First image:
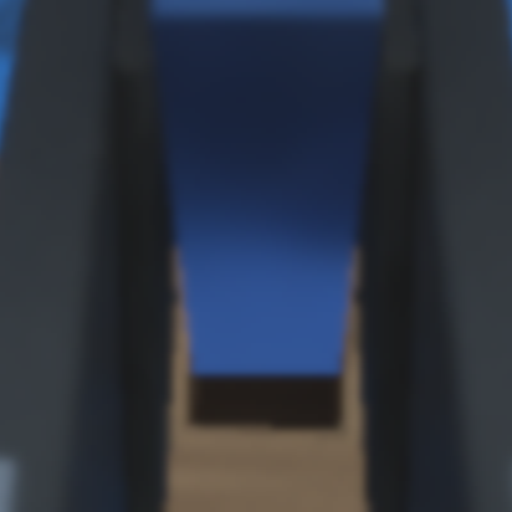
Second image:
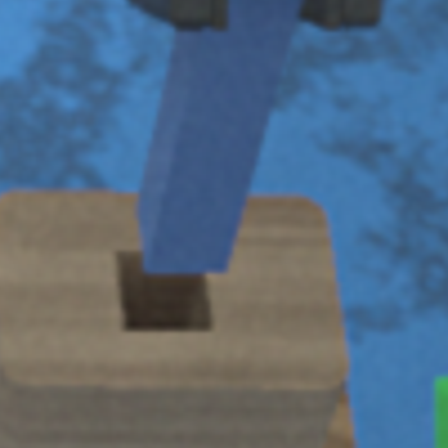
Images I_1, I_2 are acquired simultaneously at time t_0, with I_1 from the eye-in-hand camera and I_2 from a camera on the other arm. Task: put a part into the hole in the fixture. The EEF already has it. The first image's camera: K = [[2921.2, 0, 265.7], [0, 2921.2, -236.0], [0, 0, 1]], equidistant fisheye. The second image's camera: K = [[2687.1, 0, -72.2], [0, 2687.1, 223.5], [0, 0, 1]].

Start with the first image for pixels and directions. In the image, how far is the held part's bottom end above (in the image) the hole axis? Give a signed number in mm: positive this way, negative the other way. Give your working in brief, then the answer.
Lower end at [266, 302], hole at [266, 351]
Gap along the axis ≈ 8.5 mm
Pushed straight in, it lands at [266, 339]
Its miss has a component of 12.0 px toward the top of the picture
Scale that way ≈ 19.04 px/mm
Offset = 12.0 / 19.04 = 0.6 mm
So: 0.6

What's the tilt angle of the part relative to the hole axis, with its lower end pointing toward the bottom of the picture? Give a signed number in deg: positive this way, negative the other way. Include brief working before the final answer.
Lower end at [266, 302]
30 mm back along its center line: [266, 130]
If it were straight, that would be at [266, 130]
The difference has a component of 0.0 px toward the top of the picture
At about 24.88 px/mm, that's 0.0 / 24.88 = 0.0 mm
Its top leans asin(0.0 / 30) = 0° that way
So: 0
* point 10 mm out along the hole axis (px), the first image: [266, 308]
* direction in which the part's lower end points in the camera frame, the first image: [0.00, 0.40, 0.92]
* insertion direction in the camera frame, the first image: [0.00, 0.40, 0.92]
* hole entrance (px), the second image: [165, 291]
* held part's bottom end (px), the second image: [180, 240]
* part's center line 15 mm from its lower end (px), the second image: [208, 131]
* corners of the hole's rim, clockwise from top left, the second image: [117, 254], [205, 256], [214, 329], [124, 328]
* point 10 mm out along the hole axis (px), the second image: [182, 224]
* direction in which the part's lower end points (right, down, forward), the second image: [-0.07, 0.60, 0.80]
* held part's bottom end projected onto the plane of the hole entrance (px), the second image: [166, 297]
